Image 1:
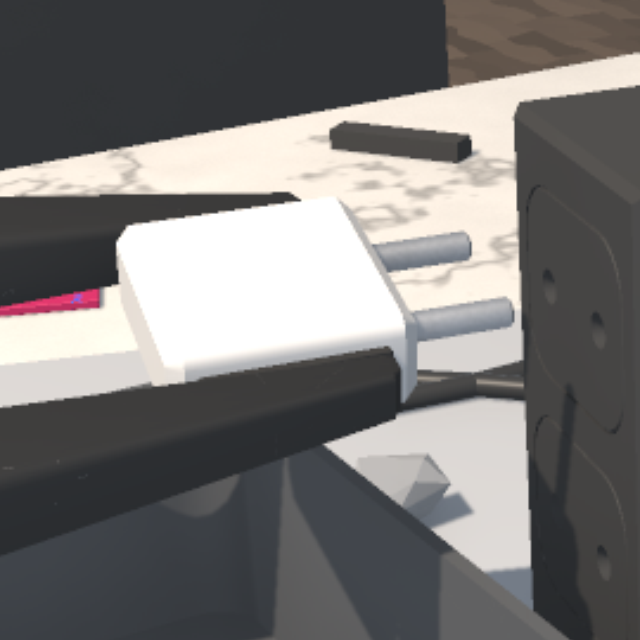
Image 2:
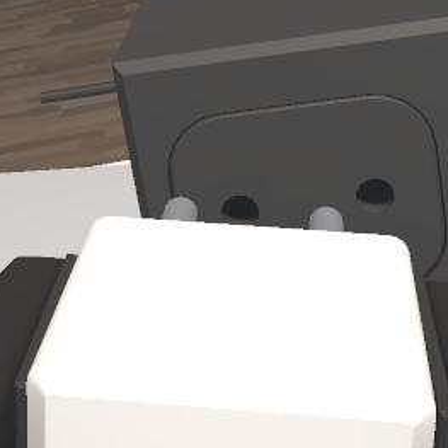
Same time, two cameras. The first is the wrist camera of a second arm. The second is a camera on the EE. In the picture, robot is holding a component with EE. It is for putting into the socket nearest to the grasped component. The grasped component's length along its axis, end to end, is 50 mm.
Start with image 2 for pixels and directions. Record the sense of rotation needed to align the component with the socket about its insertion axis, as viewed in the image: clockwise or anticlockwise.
anticlockwise
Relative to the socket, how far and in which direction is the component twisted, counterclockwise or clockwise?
It's twisted 11.3° clockwise.
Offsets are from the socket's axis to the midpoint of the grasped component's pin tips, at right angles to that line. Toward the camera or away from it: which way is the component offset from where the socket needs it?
Toward
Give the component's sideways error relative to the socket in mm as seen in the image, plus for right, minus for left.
-7.3 mm
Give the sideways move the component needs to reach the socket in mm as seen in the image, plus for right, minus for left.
+7.3 mm
